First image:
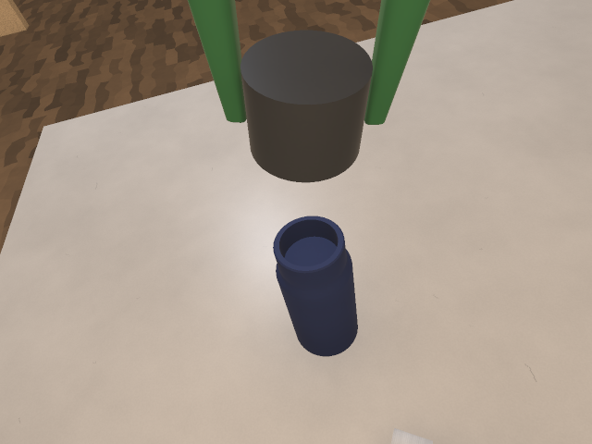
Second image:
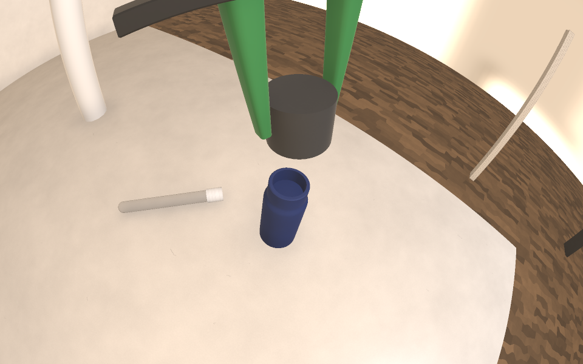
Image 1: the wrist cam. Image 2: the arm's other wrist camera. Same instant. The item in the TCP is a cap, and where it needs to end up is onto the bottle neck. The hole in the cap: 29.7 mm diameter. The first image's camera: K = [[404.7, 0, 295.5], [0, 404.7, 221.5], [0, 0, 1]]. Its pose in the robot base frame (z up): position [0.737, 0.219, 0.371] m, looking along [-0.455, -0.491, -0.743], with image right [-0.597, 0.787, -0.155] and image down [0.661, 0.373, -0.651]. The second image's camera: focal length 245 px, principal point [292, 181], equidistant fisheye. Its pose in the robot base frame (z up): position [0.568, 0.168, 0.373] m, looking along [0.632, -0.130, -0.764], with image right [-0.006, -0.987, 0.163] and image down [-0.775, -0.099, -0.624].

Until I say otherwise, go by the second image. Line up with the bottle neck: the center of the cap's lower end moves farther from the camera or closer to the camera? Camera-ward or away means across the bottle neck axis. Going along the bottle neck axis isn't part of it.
farther
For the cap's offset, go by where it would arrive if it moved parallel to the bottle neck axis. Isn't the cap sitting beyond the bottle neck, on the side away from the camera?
No
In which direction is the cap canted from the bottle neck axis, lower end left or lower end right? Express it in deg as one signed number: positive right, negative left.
+9.0
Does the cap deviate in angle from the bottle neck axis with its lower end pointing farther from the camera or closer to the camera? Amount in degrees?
farther, 3.7°
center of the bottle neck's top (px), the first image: [308, 241]
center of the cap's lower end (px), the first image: [304, 142]
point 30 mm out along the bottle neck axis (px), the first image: [296, 185]
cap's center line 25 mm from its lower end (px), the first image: [306, 68]
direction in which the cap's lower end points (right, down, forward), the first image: [0.00, 0.60, 0.80]
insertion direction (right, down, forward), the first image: [0.15, 0.65, 0.74]
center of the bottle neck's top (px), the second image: [289, 182]
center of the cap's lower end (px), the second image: [298, 135]
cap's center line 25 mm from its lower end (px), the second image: [299, 94]
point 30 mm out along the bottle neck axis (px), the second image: [297, 149]
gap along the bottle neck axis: 44.8 mm
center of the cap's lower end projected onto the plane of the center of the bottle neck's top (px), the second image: [286, 188]
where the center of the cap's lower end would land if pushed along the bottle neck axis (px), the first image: [320, 235]
